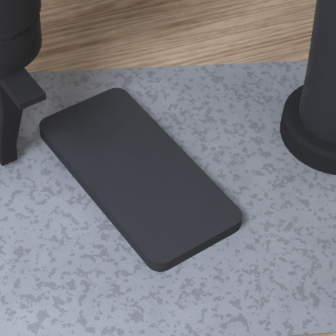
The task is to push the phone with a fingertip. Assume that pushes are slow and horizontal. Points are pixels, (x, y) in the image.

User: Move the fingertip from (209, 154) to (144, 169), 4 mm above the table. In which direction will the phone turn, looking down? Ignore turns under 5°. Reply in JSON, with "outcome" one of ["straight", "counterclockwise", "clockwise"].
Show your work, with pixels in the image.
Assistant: In the image, it goes mostly left.
The center of mass is at (136, 172).
The push's line passes through the center of mass.
Pushing left, through the center of mass, slides it with almost no turn.
Answer: {"outcome": "straight"}
